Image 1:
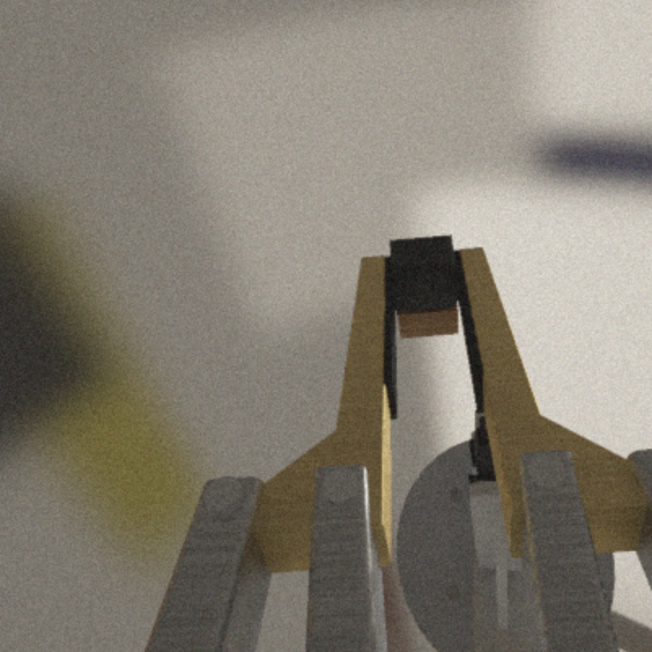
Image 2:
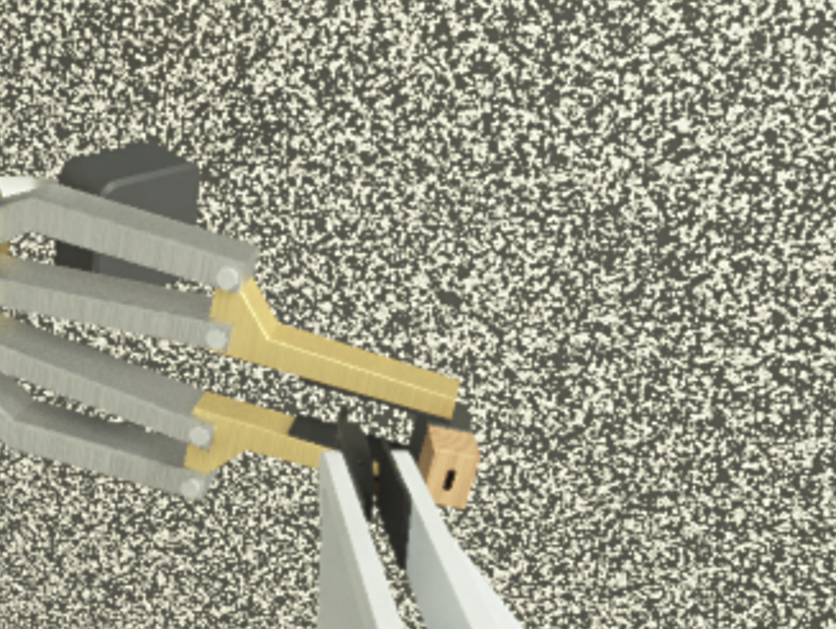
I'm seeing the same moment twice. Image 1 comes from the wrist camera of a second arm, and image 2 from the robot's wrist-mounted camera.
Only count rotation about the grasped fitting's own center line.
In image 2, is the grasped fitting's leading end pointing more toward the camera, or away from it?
away
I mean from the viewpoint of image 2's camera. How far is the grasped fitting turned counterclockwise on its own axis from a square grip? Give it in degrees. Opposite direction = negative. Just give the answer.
-5.3
